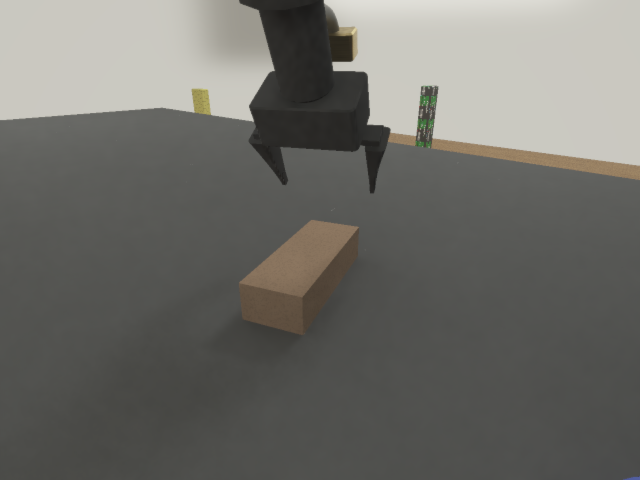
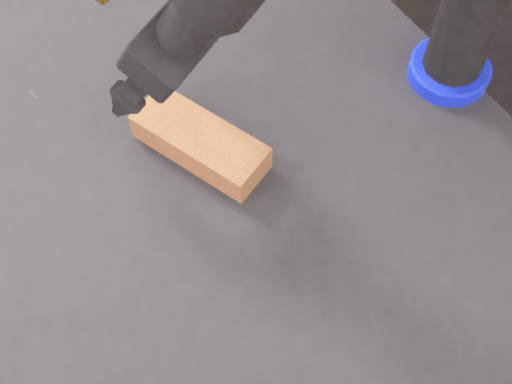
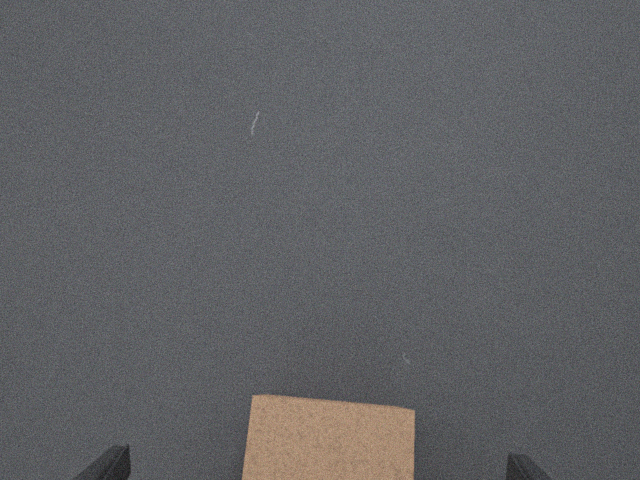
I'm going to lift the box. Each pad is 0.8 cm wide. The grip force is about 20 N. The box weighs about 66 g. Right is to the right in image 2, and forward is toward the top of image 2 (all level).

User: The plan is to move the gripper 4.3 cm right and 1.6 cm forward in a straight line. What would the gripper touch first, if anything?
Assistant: Nothing
